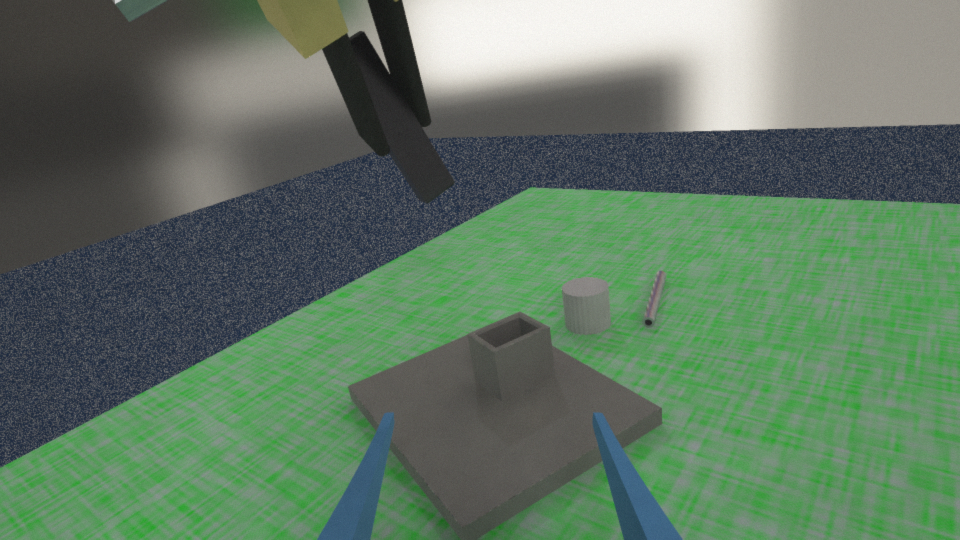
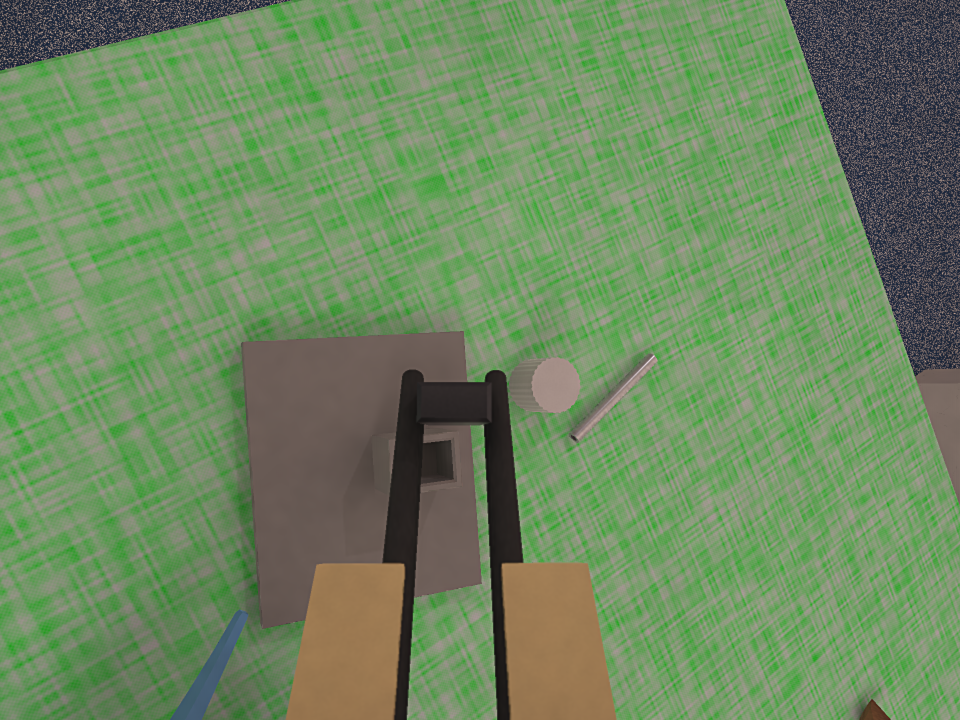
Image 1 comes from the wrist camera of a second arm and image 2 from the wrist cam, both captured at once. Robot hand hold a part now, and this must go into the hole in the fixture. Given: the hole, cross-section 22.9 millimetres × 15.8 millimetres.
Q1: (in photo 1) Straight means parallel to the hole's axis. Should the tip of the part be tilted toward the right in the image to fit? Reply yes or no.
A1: no
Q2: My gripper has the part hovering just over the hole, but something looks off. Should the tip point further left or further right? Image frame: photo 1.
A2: Further left.
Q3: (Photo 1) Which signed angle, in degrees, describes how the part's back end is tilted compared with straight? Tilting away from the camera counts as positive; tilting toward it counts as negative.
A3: -5°
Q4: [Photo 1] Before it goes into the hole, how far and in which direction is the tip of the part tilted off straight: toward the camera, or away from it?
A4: 5° away from the camera
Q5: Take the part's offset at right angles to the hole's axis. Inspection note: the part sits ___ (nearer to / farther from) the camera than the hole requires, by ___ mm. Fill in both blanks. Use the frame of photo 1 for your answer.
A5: Farther from, 15.4 mm
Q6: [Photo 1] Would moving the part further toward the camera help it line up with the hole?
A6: Yes
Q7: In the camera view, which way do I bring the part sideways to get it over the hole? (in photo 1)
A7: To the right
